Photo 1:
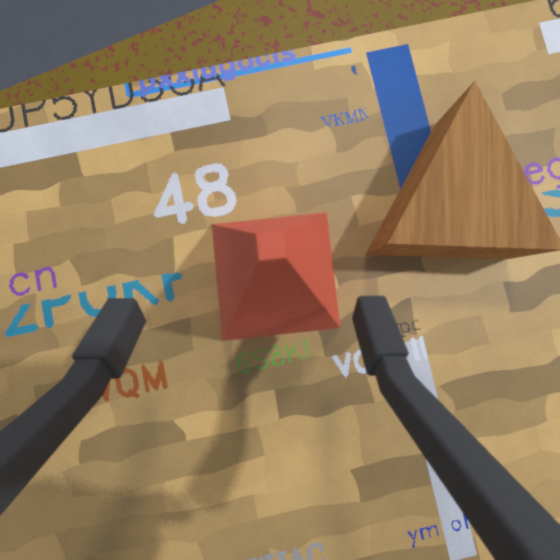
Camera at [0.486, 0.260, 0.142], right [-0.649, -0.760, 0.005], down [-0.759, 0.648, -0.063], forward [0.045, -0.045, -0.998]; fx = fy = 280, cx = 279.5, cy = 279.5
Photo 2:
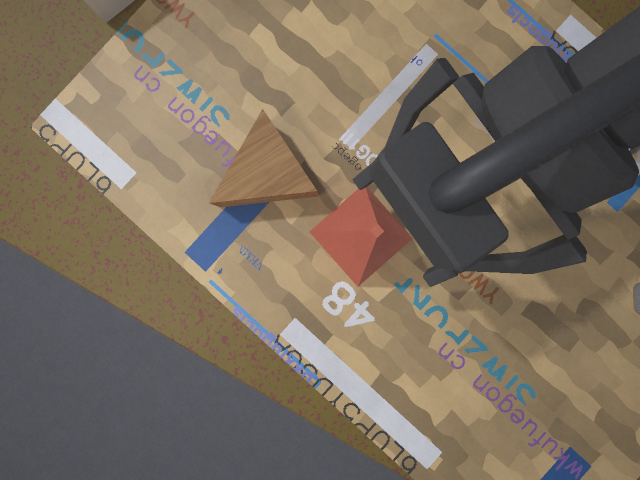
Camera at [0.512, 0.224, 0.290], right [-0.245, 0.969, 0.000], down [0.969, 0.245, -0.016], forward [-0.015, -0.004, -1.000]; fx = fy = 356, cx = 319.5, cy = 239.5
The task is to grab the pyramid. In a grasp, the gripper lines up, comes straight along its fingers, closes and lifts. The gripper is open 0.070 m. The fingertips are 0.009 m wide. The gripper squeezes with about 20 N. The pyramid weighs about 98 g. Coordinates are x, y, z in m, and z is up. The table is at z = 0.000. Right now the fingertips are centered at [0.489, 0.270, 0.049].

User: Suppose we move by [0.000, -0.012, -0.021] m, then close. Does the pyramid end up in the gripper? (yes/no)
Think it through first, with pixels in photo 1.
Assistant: Open fingertips: [191, 287] and [363, 286]
Their height above the table: 0.029 m
Way in: clear.
The fingers overlap it by 0.018 m from their tips.
Width at the pads: 0.042 m
Once gripped, the pads press on it about 20° from head-on.
Weight: about 98 g
Center of mass: [274, 271]
The pads can hold that.
Answer: yes

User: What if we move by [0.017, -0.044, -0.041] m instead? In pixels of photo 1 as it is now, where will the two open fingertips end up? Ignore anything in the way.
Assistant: [232, 219] and [375, 218]

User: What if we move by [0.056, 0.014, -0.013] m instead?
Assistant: [38, 219] and [220, 218]

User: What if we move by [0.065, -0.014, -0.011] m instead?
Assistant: [77, 155] and [261, 154]
